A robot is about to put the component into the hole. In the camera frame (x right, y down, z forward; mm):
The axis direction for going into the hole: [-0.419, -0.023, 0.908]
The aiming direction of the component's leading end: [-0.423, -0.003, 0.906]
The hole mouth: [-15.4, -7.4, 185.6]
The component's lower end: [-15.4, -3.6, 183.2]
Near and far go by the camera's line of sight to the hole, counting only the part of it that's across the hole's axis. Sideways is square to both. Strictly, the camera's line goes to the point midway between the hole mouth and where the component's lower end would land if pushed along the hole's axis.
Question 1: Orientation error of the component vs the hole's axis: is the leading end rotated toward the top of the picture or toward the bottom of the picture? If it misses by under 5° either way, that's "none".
none

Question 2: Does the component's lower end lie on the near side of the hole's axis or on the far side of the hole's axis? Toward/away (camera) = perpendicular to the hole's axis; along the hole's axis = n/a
Near side

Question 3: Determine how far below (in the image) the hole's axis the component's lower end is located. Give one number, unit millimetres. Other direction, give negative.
4
